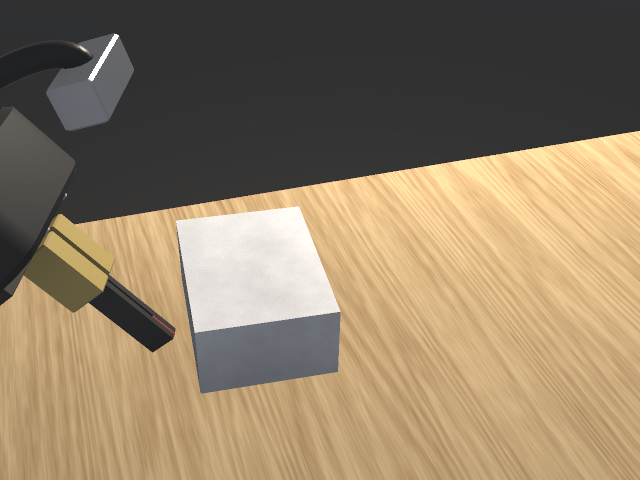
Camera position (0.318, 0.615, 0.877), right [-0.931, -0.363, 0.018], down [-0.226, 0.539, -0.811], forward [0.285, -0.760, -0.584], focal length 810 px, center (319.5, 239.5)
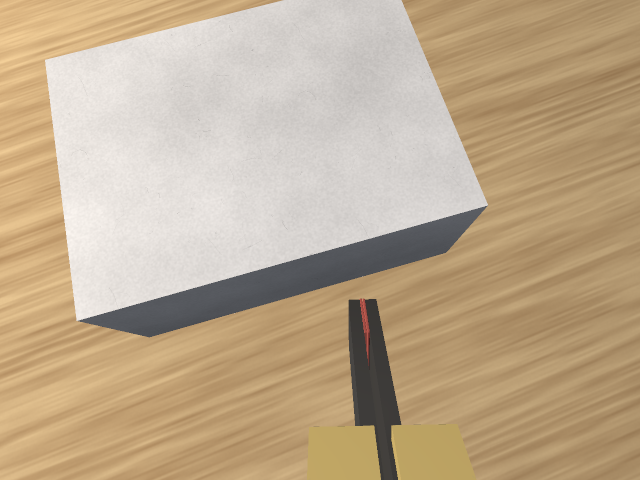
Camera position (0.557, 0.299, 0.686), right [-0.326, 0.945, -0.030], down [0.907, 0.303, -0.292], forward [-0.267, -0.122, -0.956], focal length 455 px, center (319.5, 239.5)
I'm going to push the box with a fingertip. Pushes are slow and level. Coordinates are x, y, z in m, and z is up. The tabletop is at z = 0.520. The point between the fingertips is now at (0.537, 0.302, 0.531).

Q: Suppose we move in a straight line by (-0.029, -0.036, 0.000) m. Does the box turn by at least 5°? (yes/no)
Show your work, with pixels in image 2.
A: The push goes from (362, 322) to (292, 213).
In image 2, it goes mostly up.
The center of mass is at (263, 165). Projected to the push's height, it's at (269, 181).
The push's line passes through the center of mass.
Pushing up, through the center of mass, slides it with almost no turn.
Answer: no

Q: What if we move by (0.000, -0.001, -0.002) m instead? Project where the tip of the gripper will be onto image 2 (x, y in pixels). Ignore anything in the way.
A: (358, 321)

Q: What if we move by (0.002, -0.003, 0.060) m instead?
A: (363, 292)

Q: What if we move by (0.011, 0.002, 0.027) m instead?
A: (361, 351)

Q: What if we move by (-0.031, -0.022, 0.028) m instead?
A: (327, 190)
